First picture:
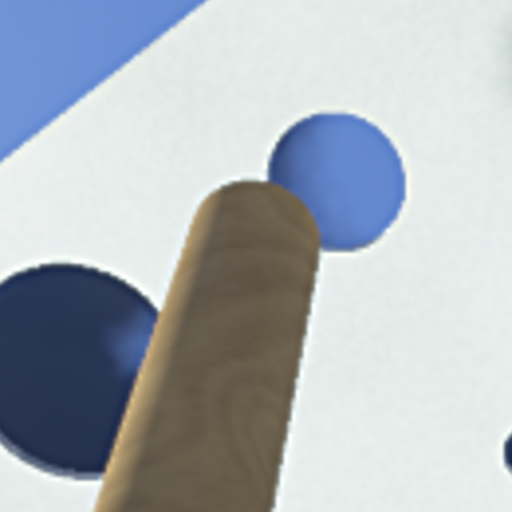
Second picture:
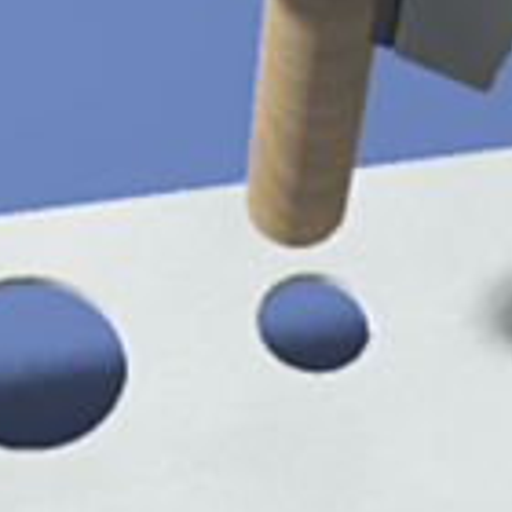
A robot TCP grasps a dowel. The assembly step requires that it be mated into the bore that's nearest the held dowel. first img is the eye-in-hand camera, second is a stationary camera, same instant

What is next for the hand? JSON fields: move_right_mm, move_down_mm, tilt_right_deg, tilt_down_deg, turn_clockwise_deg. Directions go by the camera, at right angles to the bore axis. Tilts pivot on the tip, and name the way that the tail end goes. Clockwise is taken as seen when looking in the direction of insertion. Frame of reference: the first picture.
{"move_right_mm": 4.1, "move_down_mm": 0.2, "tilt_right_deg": -2, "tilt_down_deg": -8, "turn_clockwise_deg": 0}
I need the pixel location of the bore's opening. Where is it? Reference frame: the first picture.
(336, 183)
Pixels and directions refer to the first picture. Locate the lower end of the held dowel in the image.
(255, 243)
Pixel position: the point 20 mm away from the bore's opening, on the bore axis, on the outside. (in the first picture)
(309, 239)
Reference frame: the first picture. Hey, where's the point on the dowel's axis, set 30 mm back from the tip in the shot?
(209, 418)
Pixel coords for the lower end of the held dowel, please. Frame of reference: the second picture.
(296, 201)
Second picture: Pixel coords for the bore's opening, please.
(314, 322)
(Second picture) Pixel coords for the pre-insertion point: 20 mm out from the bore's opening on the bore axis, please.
(330, 228)
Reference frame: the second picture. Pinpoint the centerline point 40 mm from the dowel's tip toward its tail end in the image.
(320, 27)
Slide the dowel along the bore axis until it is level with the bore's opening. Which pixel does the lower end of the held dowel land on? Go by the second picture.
(280, 306)
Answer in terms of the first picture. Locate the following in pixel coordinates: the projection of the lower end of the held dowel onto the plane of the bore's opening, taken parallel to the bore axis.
(290, 180)
